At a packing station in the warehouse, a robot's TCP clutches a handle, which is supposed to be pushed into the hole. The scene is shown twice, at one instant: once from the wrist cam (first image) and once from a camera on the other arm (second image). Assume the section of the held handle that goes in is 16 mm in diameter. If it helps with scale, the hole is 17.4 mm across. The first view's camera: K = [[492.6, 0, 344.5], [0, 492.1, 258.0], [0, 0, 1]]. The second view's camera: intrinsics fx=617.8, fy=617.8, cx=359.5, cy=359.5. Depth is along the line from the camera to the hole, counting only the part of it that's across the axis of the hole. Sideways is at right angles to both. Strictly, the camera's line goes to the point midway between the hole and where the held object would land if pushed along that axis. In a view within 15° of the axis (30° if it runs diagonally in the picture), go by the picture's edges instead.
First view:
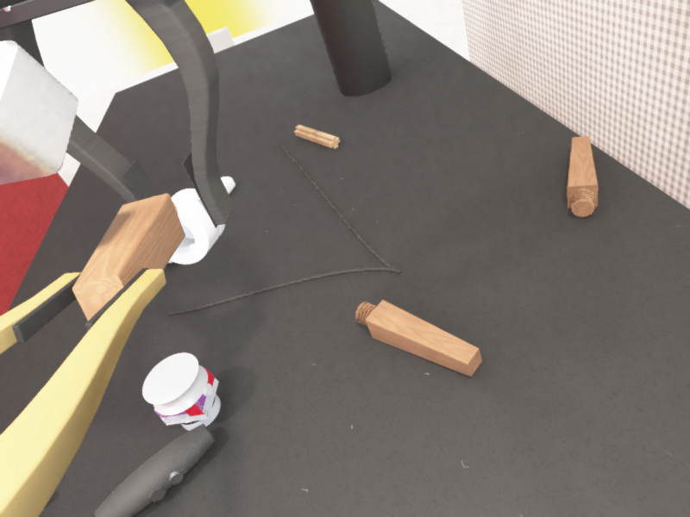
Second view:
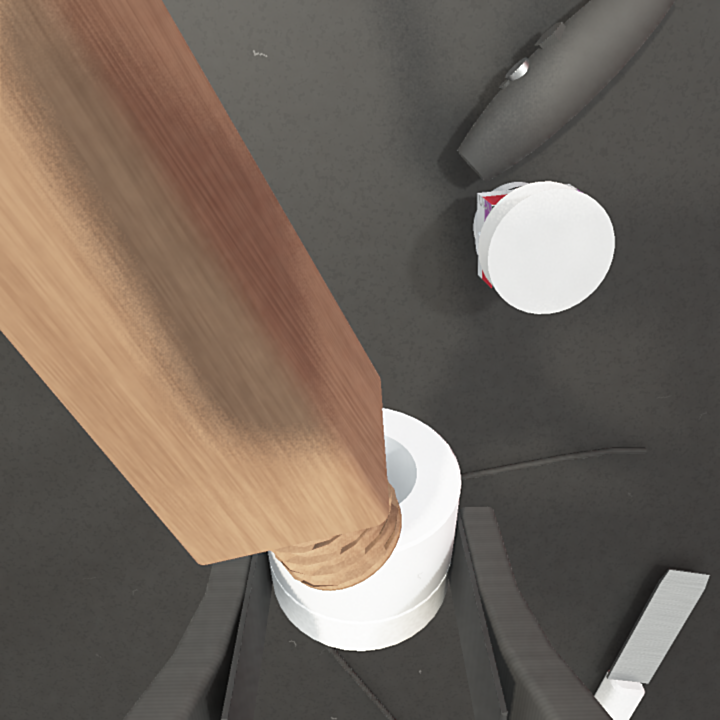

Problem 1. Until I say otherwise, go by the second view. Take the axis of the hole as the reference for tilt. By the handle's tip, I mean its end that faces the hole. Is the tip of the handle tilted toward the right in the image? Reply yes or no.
yes
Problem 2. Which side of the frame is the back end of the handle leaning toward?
Left
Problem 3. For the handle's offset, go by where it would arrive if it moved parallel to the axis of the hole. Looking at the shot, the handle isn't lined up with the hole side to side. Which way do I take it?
Right
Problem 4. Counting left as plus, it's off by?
2.4 mm
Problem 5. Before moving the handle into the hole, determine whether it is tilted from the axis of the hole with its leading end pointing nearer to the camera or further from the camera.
Further
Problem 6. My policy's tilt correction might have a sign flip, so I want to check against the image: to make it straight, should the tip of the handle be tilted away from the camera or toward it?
The tip should be tilted toward the camera.
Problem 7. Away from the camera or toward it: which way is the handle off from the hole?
toward
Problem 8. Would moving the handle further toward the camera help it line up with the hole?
No
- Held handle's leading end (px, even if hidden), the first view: [160, 212]
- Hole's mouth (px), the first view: [177, 237]
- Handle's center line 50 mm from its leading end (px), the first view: [135, 251]
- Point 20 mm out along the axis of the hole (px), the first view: [158, 259]
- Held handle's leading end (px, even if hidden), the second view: [343, 532]
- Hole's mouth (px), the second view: [359, 470]
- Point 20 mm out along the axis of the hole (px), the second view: [357, 363]
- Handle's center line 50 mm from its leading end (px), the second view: [87, 163]
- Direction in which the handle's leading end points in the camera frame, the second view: [0.34, 0.70, 0.63]
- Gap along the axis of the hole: 7.0 mm
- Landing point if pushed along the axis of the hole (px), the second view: [344, 567]
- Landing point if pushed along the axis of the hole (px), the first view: [167, 205]
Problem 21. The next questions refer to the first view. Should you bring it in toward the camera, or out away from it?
Out away from it
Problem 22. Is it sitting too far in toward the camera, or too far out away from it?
Too far in toward the camera
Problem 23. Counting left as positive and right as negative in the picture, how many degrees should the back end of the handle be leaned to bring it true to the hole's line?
5°
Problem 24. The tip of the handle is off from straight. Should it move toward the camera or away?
toward
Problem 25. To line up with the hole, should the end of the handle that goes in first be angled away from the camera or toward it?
toward
